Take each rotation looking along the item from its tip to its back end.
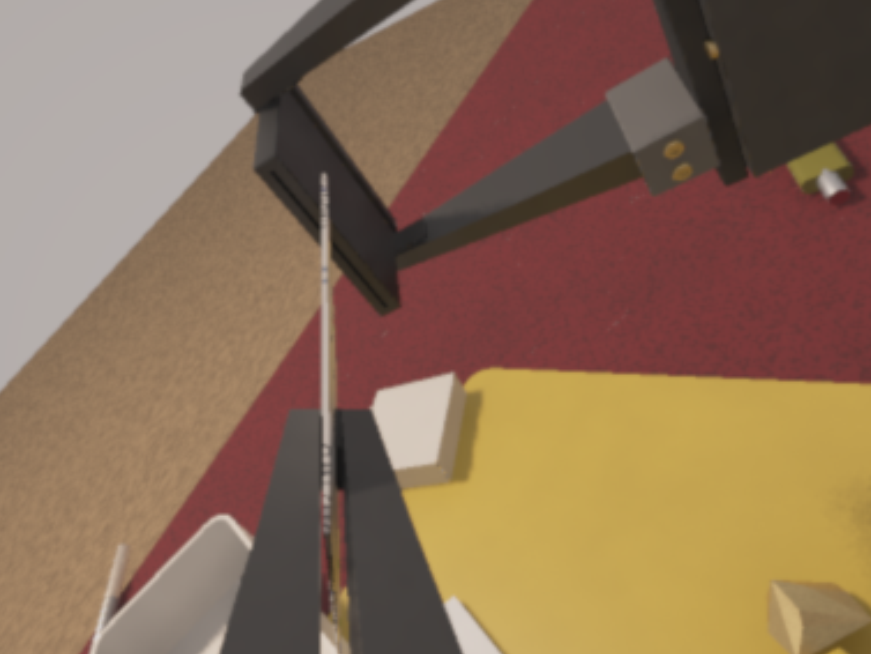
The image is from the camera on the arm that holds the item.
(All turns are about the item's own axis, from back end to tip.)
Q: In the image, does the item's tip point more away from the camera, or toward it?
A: Away
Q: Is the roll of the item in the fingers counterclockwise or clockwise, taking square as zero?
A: Clockwise
